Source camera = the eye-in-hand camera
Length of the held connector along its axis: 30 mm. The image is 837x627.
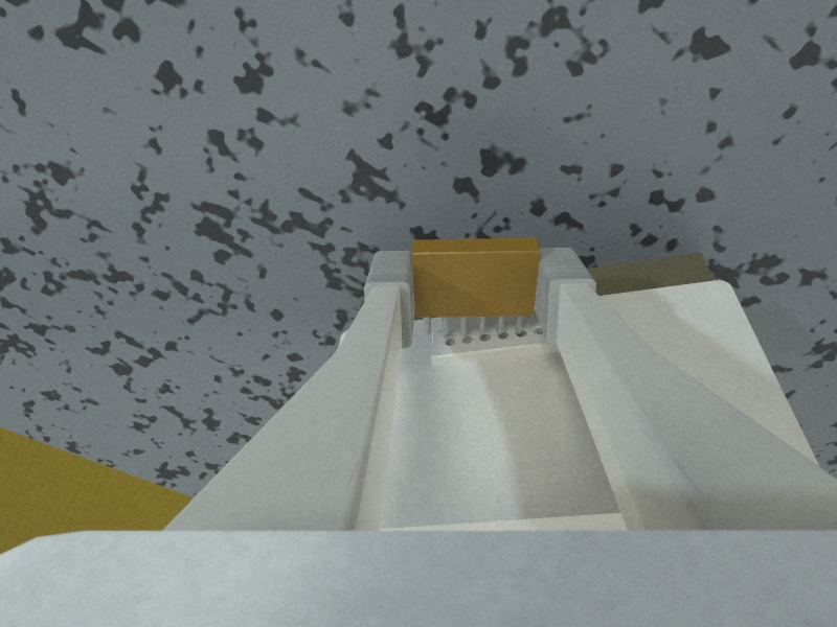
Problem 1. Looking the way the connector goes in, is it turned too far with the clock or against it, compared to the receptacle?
Against it
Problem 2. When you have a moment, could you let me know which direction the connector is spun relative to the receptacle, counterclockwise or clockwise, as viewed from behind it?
Counterclockwise
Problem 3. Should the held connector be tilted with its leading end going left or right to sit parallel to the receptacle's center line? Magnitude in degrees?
Right, 11°
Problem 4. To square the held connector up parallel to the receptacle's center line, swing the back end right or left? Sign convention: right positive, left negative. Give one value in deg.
-11
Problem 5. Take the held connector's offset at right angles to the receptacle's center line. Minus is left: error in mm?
-5.6 mm
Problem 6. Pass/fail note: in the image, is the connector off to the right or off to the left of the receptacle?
Off to the left
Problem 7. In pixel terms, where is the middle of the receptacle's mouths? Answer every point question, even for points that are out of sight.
[494, 335]
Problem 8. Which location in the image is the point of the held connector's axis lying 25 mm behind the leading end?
[475, 260]
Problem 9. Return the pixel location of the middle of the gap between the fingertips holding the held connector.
[473, 278]
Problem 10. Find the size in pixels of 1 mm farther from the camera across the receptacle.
2.4
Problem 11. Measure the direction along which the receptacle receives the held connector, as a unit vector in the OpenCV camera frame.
[0.23, 0.74, 0.64]
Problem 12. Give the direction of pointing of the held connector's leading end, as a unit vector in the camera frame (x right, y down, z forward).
[0.04, 0.75, 0.66]
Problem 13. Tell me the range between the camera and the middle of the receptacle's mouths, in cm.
18.1 cm
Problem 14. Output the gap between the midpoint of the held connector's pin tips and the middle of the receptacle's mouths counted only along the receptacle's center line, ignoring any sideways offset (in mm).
3.7 mm
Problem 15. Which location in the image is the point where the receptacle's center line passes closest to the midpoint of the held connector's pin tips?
[492, 326]
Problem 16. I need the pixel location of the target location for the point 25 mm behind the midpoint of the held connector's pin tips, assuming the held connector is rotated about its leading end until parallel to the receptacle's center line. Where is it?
[455, 261]
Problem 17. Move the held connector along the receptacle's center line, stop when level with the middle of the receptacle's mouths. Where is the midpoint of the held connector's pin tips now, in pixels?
[475, 341]
